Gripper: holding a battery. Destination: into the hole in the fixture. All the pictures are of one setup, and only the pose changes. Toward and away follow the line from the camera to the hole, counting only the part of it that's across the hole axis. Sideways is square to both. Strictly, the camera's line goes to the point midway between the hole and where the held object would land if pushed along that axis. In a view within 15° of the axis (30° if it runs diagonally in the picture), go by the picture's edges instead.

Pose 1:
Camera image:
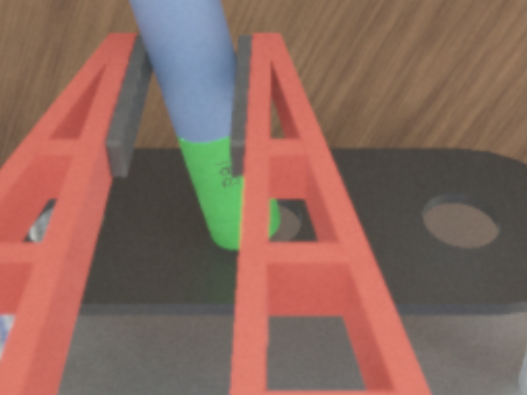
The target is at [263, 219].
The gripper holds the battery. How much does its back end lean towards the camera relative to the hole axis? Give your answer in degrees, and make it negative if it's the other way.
-3
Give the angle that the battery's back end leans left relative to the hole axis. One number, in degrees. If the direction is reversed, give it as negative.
+12
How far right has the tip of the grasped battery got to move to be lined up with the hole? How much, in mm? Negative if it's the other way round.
+2.6
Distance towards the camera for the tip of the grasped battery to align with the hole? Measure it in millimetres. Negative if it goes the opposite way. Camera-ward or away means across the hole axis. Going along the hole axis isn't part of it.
-2.3
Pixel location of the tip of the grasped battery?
[246, 225]
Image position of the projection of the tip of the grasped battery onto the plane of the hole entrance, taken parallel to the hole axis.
[246, 231]
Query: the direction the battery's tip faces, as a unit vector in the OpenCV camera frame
[0.21, 0.82, 0.53]

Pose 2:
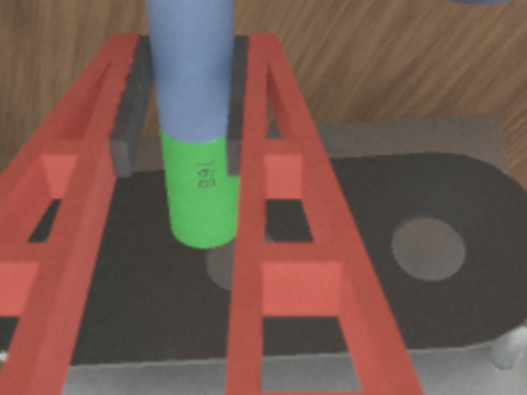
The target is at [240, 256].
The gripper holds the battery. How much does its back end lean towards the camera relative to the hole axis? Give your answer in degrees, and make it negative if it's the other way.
-17
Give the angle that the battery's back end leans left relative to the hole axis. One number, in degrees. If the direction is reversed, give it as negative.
-13
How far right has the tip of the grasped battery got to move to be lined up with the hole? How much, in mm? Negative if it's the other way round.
+3.0
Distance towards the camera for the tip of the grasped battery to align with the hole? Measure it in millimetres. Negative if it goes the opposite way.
+2.0
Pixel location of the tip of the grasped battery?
[206, 223]
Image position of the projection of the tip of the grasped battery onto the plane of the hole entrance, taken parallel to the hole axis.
[219, 252]
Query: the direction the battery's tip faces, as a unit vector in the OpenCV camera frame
[0.00, 0.82, 0.57]

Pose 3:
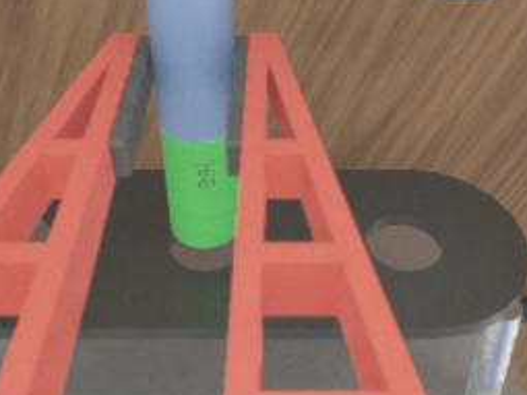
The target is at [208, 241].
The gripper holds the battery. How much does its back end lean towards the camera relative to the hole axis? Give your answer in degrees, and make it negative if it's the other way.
0
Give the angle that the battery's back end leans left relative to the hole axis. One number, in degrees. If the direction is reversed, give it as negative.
0
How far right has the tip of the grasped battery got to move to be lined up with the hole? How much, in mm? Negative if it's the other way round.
0.0
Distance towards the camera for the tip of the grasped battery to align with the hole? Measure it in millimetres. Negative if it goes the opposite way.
0.0
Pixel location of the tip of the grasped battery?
[206, 223]
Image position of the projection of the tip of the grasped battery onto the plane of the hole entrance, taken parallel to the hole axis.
[208, 241]
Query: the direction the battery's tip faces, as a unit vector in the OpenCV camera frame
[0.00, 0.82, 0.57]

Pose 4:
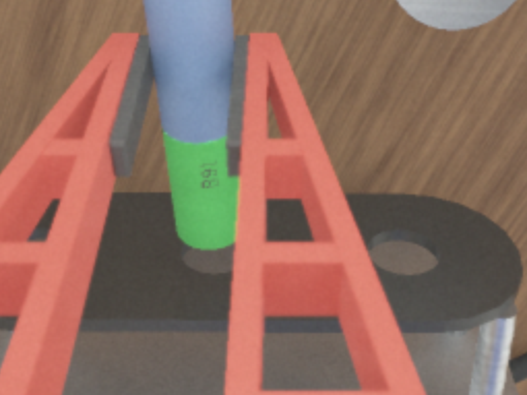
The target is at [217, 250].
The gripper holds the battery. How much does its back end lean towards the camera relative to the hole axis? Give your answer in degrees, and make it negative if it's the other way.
+8
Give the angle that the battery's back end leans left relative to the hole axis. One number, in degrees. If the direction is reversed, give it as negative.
+3
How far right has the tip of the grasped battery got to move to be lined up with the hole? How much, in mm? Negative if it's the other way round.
+0.6
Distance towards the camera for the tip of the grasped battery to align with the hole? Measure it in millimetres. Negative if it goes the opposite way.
-5.6
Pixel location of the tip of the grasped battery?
[212, 225]
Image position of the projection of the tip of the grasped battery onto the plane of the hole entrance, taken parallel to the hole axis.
[214, 272]
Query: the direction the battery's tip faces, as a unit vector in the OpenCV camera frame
[0.03, 0.83, 0.56]

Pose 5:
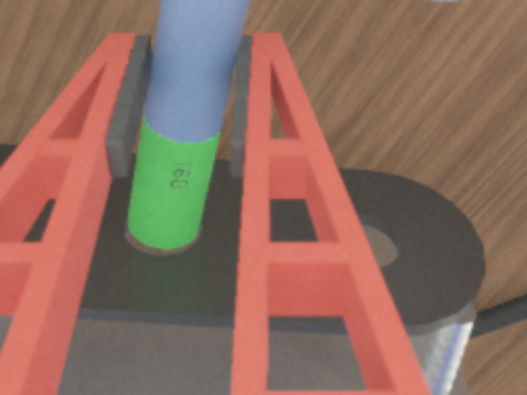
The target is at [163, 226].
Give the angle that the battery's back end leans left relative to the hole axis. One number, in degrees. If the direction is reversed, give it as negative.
-7
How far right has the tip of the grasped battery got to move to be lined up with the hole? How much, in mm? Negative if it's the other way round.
0.0
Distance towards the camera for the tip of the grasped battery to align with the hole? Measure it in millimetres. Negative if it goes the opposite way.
-0.4
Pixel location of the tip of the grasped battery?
[163, 224]
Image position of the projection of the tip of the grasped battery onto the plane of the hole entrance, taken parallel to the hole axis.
[163, 228]
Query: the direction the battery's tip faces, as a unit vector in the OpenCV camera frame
[-0.22, 0.82, 0.53]

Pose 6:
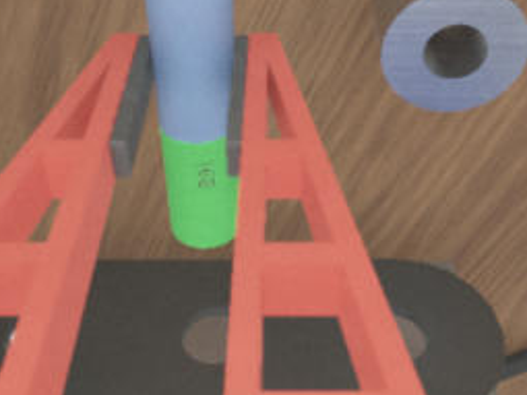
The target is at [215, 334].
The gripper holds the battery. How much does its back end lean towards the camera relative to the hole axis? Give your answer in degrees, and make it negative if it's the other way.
0
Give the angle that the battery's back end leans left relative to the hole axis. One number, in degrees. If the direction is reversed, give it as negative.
0
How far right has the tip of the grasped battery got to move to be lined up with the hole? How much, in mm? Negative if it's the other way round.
0.0
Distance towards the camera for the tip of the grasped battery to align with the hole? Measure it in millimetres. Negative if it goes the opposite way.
0.0
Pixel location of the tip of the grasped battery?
[206, 223]
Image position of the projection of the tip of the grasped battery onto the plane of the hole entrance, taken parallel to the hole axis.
[215, 334]
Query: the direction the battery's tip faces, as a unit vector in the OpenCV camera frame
[0.00, 0.82, 0.57]

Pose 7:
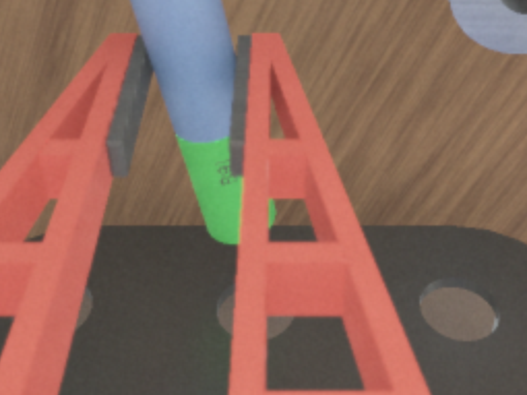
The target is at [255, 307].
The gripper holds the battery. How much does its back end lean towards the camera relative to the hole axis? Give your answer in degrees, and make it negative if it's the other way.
0
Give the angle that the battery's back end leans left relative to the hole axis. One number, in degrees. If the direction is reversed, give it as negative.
+10
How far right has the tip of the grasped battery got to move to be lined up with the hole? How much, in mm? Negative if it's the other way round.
+1.6
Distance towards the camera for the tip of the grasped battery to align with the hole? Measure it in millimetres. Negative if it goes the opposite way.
+9.2
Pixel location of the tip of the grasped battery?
[241, 219]
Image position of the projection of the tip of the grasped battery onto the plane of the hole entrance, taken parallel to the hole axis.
[243, 260]
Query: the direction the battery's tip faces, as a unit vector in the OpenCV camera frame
[0.18, 0.79, 0.58]

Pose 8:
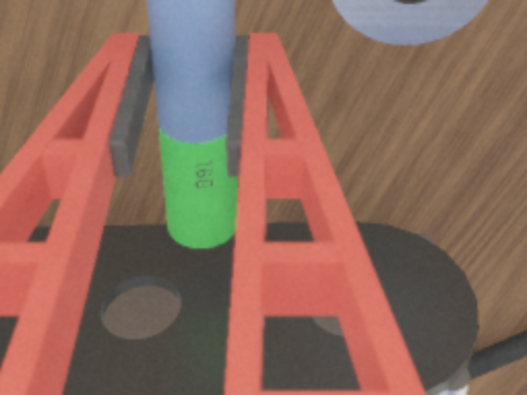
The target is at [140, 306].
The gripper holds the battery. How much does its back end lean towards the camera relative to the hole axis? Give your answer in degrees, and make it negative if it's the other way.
+1
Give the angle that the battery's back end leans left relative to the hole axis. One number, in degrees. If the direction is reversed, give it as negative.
-2
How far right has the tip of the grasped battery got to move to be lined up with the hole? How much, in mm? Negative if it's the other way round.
-10.6
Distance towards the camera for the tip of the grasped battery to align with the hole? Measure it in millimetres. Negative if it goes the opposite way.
+7.0
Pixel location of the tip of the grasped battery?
[203, 224]
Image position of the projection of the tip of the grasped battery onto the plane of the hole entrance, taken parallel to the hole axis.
[206, 258]
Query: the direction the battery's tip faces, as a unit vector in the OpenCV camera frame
[-0.02, 0.82, 0.57]
